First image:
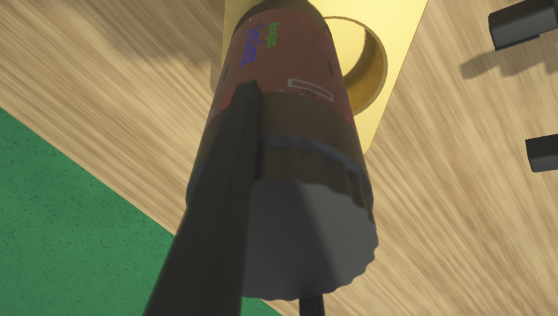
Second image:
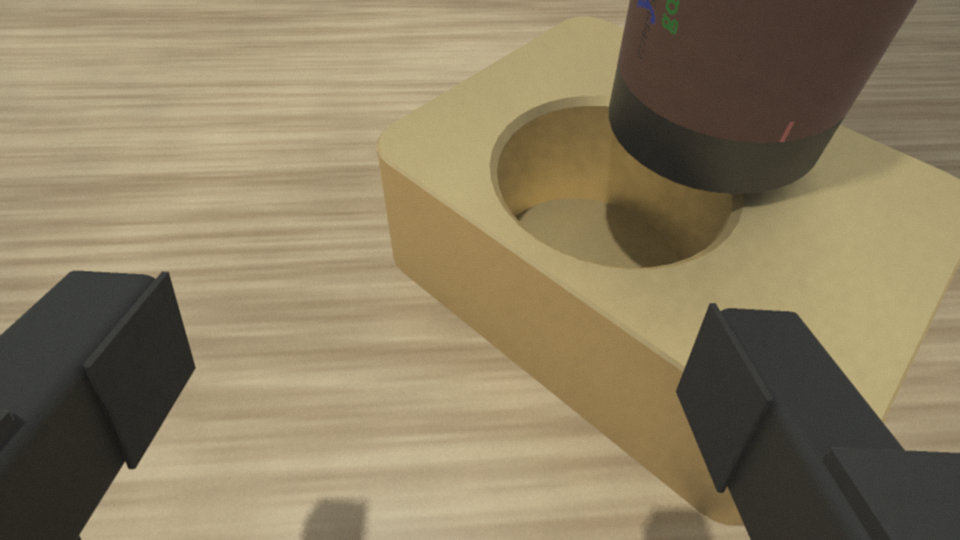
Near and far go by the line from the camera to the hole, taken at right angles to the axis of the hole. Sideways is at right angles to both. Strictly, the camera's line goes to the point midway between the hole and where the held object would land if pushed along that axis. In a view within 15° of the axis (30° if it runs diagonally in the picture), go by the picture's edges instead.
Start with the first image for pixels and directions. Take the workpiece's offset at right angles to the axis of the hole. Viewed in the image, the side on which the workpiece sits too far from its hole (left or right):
Left

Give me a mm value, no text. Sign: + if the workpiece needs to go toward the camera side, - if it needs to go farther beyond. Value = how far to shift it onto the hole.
-16

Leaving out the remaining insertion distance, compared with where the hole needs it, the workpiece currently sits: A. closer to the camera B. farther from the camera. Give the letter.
A

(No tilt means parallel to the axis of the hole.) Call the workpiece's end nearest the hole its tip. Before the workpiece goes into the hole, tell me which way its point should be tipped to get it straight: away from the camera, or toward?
Away

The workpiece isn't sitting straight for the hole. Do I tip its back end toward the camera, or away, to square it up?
Toward

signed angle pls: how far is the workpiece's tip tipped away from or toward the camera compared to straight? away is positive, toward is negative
-2°

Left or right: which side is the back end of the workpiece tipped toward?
Right

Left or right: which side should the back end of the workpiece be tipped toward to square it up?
Left

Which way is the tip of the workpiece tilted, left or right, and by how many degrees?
Left, 2 degrees
